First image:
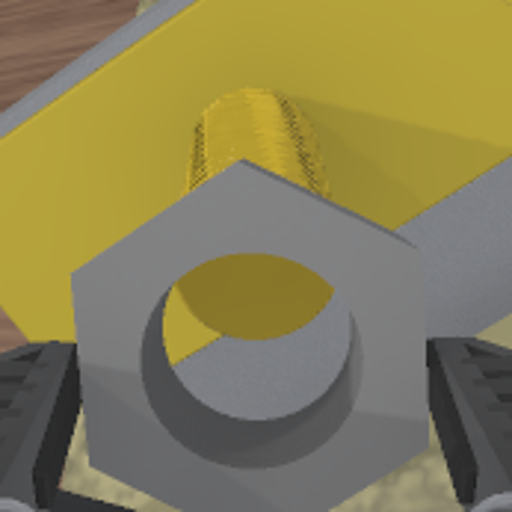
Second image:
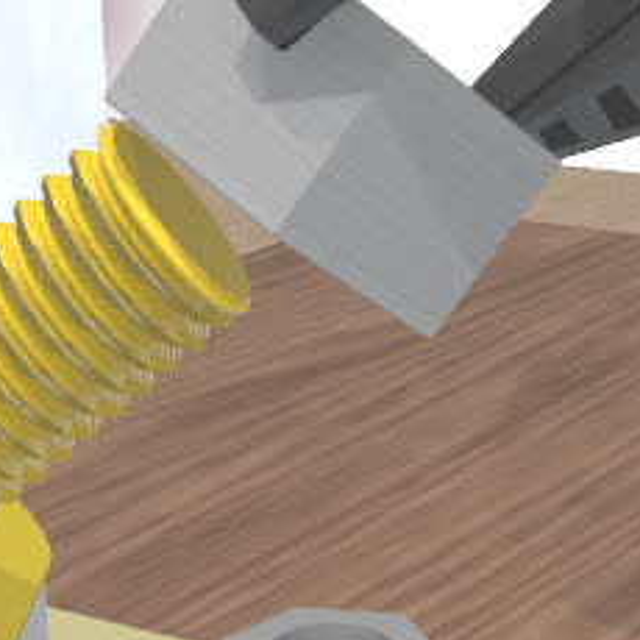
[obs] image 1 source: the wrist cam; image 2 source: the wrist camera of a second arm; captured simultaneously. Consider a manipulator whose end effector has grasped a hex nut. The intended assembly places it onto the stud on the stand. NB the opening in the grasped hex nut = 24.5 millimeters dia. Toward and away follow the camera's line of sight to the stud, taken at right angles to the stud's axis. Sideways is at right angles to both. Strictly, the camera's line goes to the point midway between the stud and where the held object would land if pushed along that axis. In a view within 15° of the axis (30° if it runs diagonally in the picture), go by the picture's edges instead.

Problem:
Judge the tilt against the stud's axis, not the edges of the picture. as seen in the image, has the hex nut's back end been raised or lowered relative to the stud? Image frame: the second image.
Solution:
it's been raised.

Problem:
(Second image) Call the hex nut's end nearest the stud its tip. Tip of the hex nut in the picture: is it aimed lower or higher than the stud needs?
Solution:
lower

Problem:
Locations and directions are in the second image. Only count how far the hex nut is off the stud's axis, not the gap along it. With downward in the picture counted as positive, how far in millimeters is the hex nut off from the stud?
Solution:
+5.0 mm
